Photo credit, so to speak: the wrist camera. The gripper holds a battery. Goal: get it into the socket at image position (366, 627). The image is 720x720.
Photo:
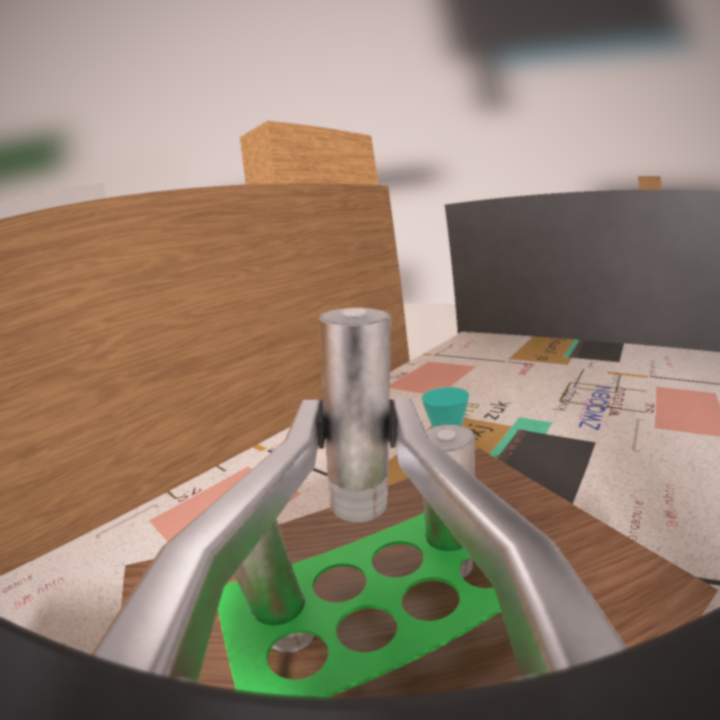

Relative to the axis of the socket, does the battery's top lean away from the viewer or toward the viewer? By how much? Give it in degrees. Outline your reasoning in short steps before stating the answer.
If it were straight, the battery would be seen about 53° from end-on
It's seen about 49° from end-on
Its top leans 53 - 49 = 4° toward the viewer, so its lower end points away from the viewer
So: 4° toward

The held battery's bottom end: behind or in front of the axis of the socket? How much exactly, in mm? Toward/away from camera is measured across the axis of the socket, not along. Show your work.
Lower end at [358, 503], socket at [366, 627]
Gap along the axis ≈ 32.1 mm
Pushed straight in, it lands at [369, 562]
Its miss has a component of 63.2 px away from the viewer
Scale that way ≈ 1.92 px/mm
Offset = 63.2 / 1.92 = 32.9 mm
So: 32.9 mm behind

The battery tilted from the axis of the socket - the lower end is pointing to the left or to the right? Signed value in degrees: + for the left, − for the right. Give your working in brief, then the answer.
Lower end at [358, 503]
50 mm back along its center line: [355, 378]
If it were straight, that would be at [336, 376]
The difference has a component of 18.3 px to the right
At about 3.21 px/mm, that's 18.3 / 3.21 = 5.7 mm
Its top leans asin(5.7 / 50) = 7° that way, so its lower end points to the left
So: 7

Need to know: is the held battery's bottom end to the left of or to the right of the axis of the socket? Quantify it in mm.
6.0 mm right
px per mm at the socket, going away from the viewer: 2.2
